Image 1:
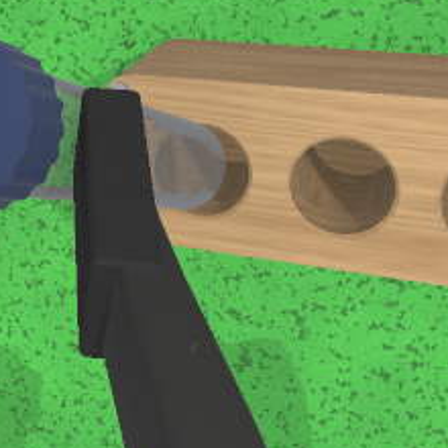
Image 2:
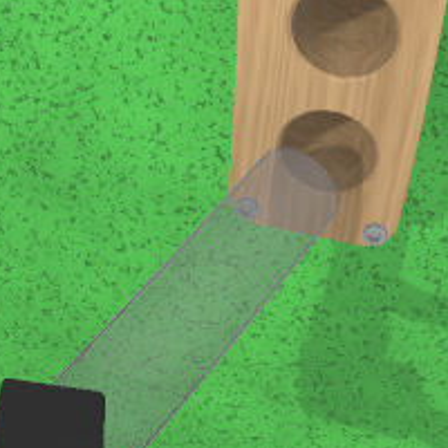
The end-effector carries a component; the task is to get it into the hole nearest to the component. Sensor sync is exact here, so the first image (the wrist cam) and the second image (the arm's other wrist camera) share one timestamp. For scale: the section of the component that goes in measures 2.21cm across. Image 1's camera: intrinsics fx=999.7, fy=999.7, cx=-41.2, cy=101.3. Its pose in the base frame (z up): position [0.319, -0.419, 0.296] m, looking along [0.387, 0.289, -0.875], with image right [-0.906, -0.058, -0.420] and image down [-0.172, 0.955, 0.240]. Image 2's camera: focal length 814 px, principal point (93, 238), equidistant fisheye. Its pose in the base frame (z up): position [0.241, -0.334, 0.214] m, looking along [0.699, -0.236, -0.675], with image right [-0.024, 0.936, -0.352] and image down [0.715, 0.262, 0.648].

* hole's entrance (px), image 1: (199, 171)
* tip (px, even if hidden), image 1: (182, 164)
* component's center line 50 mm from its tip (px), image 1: (103, 149)
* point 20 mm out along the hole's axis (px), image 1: (182, 197)
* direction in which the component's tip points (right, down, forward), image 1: [0.51, 0.12, 0.85]
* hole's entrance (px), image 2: (327, 155)
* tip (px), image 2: (300, 183)
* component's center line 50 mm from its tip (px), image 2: (177, 327)
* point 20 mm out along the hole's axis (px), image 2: (315, 205)
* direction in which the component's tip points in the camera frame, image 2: [0.64, -0.63, 0.44]
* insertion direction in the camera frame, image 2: [0.35, -0.65, 0.67]
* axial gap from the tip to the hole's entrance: 10.3 mm
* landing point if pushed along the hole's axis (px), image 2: (307, 158)
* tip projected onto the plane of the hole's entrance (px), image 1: (191, 153)
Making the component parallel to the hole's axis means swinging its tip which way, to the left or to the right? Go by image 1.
left
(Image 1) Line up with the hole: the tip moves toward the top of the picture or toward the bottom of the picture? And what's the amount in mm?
down, 4.7 mm
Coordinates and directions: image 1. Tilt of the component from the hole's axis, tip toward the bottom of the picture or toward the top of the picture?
down
